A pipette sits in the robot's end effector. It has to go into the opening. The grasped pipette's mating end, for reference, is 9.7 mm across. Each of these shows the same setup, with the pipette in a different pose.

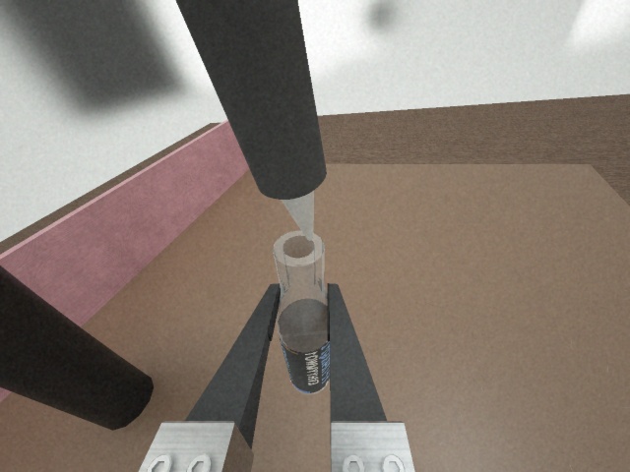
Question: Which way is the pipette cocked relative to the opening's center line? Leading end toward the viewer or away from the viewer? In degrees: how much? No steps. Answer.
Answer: away, 5 degrees
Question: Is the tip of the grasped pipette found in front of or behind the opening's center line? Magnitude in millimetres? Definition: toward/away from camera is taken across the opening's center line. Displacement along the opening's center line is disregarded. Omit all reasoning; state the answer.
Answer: in front, 8.6 mm
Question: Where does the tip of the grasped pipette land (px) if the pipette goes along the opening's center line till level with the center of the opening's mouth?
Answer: (311,264)

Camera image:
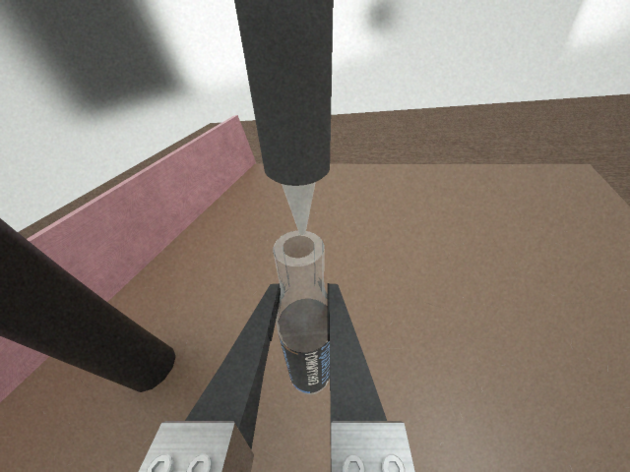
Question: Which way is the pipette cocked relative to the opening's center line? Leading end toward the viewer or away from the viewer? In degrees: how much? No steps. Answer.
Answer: 0 degrees
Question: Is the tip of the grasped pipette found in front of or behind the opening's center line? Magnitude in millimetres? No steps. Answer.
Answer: in front, 5.2 mm
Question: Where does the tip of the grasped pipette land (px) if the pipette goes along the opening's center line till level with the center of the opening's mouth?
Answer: (304,256)

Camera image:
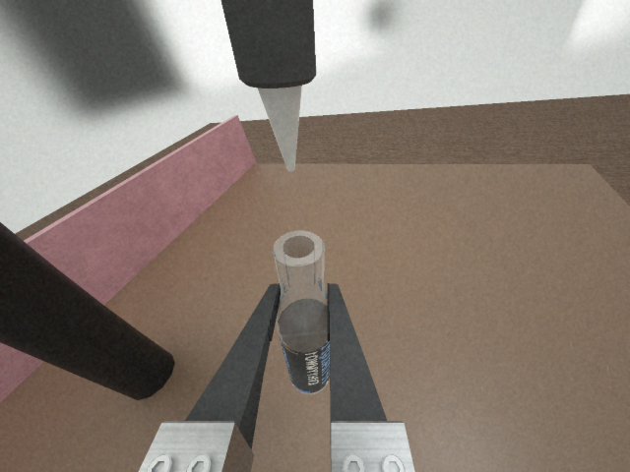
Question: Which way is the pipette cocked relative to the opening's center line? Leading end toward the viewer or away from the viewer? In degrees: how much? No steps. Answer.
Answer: away, 1 degree
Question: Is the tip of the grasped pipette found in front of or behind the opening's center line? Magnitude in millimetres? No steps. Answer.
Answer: 0.0 mm
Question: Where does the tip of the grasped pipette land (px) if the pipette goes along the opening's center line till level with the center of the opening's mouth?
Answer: (298,246)

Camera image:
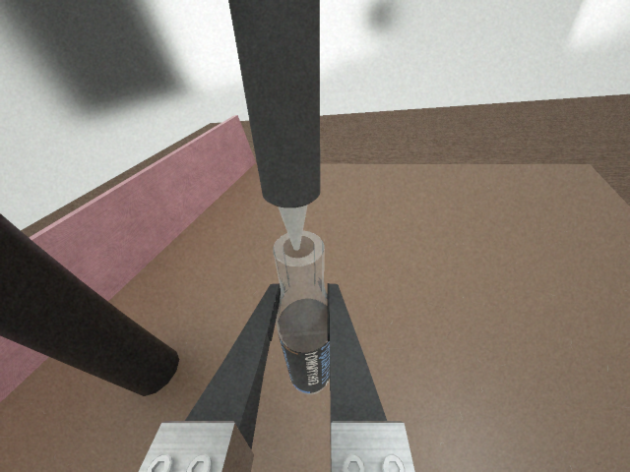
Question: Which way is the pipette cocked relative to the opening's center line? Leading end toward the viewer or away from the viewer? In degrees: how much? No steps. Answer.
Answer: toward, 3 degrees
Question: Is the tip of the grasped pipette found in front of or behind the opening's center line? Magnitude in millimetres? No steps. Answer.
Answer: in front, 3.2 mm
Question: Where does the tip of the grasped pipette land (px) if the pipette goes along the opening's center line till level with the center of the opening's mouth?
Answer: (297,253)

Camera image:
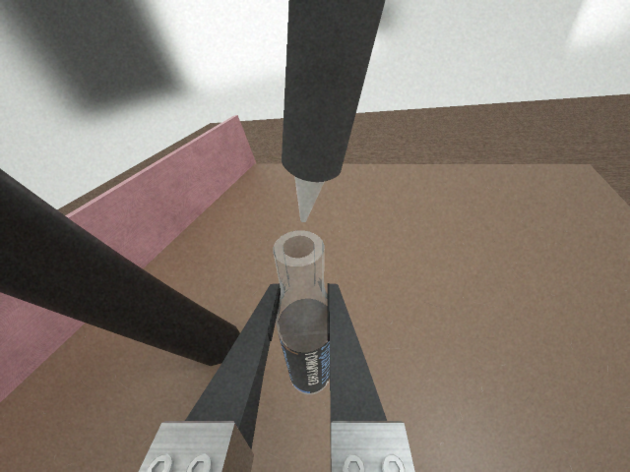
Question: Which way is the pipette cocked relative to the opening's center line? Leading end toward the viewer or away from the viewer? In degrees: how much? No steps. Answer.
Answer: away, 7 degrees
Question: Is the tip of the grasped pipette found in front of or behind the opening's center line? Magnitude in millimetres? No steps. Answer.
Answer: behind, 1.8 mm
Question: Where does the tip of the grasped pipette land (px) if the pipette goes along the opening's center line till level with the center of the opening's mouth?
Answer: (304,242)

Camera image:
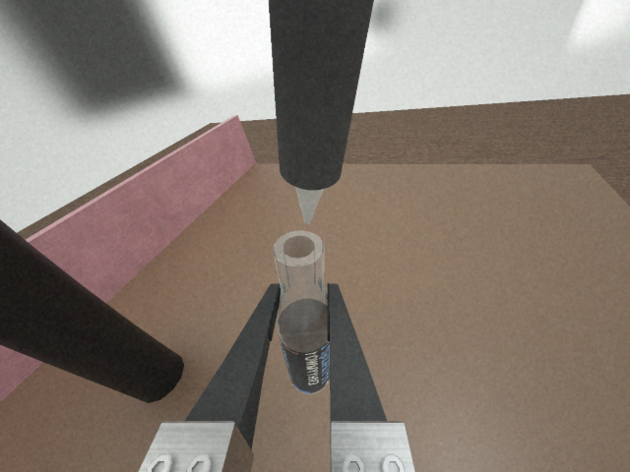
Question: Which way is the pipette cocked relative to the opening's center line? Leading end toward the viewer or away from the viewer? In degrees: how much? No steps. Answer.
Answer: away, 12 degrees
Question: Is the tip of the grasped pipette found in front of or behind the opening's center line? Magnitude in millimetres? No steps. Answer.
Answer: behind, 1.3 mm
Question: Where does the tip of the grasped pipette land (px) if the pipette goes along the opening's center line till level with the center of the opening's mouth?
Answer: (308,242)

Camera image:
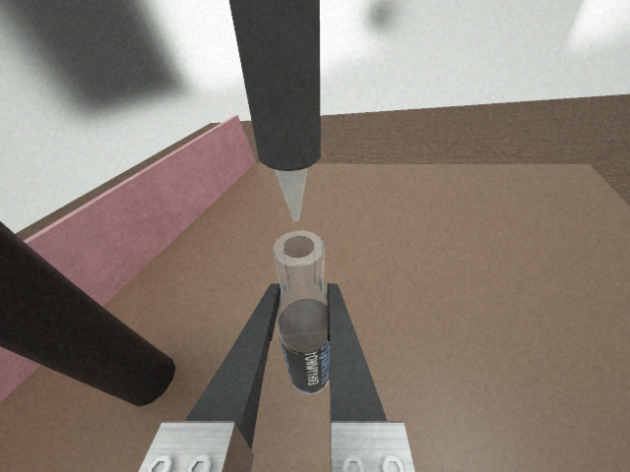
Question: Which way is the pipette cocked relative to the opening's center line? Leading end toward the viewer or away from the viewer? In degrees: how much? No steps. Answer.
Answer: 0 degrees
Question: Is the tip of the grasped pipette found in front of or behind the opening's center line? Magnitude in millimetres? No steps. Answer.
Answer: 0.0 mm
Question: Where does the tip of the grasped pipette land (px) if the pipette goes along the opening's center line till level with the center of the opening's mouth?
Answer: (298,246)

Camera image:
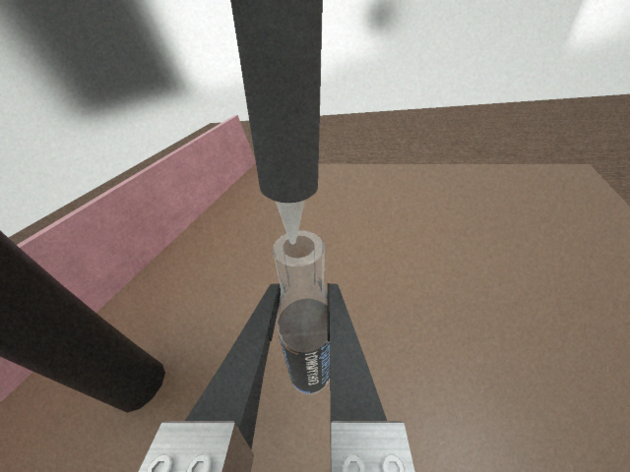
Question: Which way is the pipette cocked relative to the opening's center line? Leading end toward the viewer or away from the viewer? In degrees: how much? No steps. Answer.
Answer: 0 degrees
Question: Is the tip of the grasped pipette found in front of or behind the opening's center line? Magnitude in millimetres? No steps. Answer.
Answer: in front, 1.3 mm
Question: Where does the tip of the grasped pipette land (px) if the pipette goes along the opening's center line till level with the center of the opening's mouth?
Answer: (293,249)
